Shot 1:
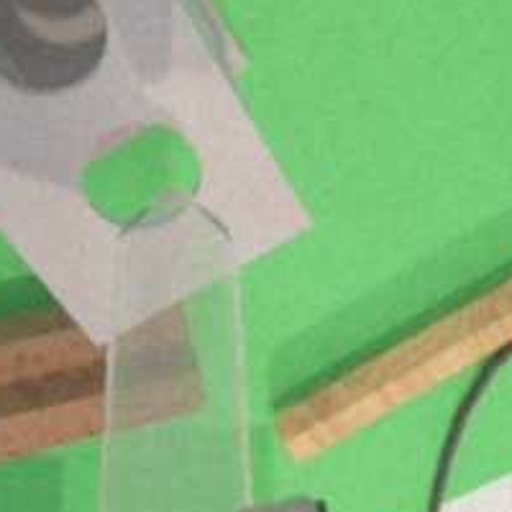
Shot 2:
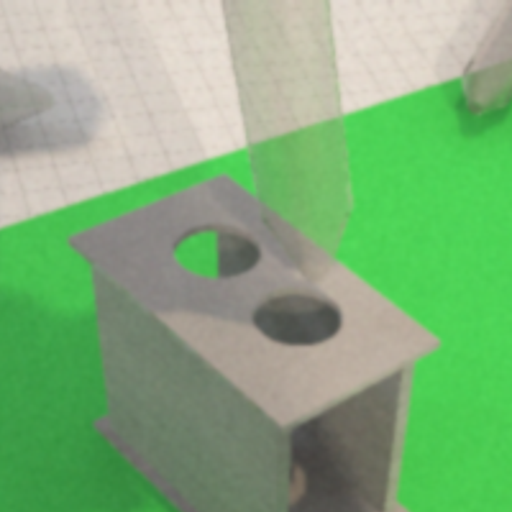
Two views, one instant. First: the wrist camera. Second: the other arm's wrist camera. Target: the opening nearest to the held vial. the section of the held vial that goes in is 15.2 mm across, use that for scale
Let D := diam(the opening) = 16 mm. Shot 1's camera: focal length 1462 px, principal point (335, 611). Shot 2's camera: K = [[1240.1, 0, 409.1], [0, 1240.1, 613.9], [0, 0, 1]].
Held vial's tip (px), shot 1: (175, 199)
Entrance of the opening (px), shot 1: (141, 176)
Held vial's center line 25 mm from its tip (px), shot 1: (175, 310)
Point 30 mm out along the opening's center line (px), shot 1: (179, 309)
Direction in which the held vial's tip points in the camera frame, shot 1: [-0.08, -0.72, 0.69]
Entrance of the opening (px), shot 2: (297, 316)
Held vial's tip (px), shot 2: (316, 276)
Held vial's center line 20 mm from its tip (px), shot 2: (301, 173)
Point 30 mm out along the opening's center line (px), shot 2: (303, 164)
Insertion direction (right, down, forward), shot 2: [-0.10, 0.61, 0.79]
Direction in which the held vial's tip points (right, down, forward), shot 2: [0.06, 0.60, 0.80]
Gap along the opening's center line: 8 mm
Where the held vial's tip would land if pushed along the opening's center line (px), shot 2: (314, 311)
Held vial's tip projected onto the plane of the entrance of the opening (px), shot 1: (165, 168)
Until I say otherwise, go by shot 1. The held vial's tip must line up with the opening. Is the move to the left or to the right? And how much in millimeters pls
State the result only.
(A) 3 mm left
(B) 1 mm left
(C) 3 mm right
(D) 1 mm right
A
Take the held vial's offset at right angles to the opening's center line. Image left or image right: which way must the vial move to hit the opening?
Image left
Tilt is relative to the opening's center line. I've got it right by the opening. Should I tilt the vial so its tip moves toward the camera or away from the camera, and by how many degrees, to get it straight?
Tip toward the camera, 4°
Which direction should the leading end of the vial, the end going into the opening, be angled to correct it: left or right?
left
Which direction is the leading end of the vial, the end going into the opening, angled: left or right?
right
